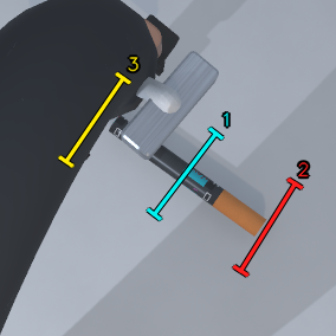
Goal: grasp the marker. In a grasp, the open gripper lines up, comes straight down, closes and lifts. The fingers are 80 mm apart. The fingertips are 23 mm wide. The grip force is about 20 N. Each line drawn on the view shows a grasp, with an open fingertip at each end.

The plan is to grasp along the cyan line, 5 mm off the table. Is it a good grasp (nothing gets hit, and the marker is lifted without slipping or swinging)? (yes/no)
yes
